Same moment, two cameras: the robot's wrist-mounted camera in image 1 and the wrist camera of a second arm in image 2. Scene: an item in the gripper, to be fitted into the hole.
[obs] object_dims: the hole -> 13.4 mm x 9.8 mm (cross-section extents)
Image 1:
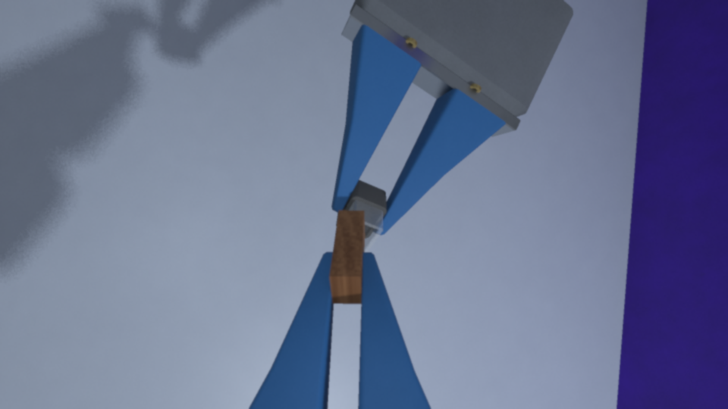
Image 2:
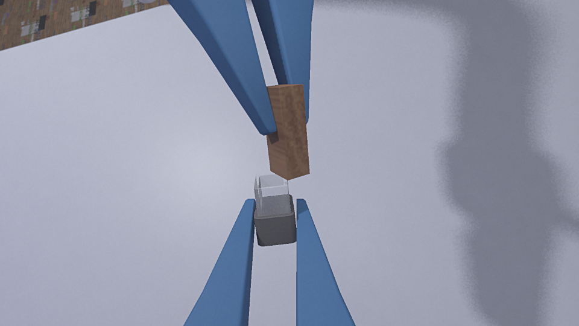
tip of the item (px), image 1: (352, 223)
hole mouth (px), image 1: (359, 237)
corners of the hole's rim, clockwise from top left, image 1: (355, 221), (378, 230), (363, 251), (341, 243)
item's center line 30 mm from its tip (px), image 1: (346, 289)
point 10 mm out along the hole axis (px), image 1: (358, 255)
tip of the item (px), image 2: (289, 172)
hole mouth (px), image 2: (271, 179)
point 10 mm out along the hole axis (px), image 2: (268, 155)
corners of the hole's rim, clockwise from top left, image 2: (259, 175), (282, 172), (283, 184), (258, 187)
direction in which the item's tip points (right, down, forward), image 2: [0.09, 0.94, 0.31]
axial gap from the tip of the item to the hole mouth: 6 mm
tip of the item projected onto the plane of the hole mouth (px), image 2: (291, 187)
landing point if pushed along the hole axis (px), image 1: (353, 213)
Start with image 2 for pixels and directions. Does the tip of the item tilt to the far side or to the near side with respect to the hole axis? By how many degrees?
0.0°
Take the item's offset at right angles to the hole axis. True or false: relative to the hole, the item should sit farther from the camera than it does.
True
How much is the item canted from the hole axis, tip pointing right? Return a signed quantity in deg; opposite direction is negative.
0.0
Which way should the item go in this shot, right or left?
It should go left.
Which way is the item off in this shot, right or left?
It's off to the right.
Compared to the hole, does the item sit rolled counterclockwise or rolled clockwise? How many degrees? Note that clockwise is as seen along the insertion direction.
counterclockwise, 27.6°
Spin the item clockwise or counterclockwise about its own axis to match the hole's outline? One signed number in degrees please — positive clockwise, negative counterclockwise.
27.6
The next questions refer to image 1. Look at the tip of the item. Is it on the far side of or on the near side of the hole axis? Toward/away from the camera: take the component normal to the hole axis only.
near side
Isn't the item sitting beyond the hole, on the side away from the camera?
No
